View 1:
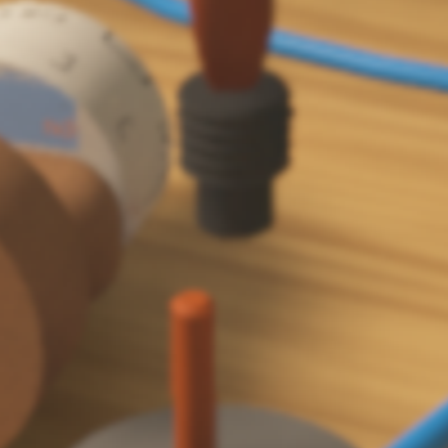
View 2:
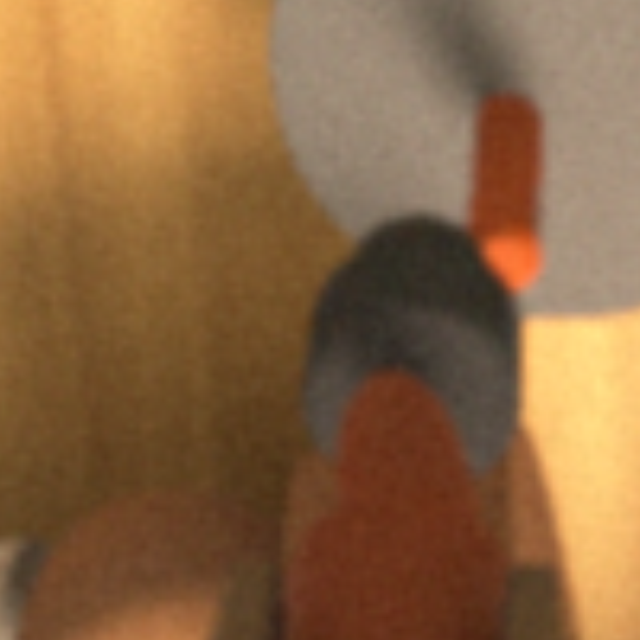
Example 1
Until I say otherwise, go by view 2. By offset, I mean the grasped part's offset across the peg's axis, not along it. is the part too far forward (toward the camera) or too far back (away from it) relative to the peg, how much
too far forward, 2.8 mm

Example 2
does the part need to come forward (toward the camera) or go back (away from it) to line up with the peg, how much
back, 2.8 mm

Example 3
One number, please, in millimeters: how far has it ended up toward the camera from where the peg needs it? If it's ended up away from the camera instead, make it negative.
+2.8 mm

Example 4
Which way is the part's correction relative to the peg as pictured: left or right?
Right

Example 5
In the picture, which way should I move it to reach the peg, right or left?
right

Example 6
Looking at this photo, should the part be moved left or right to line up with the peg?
It should be moved right.
